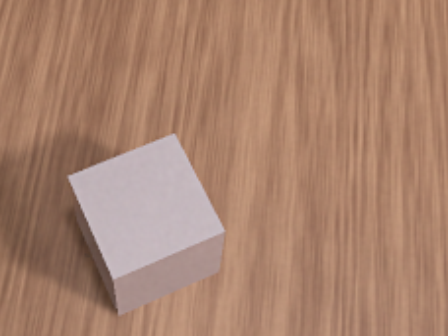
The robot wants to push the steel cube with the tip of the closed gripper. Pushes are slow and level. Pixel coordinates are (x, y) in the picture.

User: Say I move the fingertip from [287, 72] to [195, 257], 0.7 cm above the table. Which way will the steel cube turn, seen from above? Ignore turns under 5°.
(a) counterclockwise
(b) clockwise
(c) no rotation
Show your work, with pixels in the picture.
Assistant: In the picture, it goes mostly down.
The center of mass is at [146, 225]. Projected to the push's height, it's at [146, 234].
The push's line passes right of the center of mass.
Pushing down, right of the center of mass, turns it clockwise.
Answer: b
